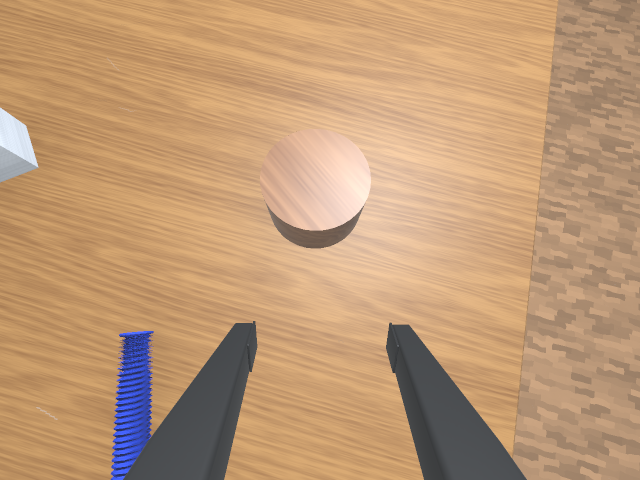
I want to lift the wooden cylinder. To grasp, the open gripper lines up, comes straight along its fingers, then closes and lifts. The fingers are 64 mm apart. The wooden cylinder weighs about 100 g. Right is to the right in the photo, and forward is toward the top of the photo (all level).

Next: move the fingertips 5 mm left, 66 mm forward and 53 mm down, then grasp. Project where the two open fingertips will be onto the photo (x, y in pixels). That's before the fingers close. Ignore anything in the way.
(266, 233) and (357, 235)

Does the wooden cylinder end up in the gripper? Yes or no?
No
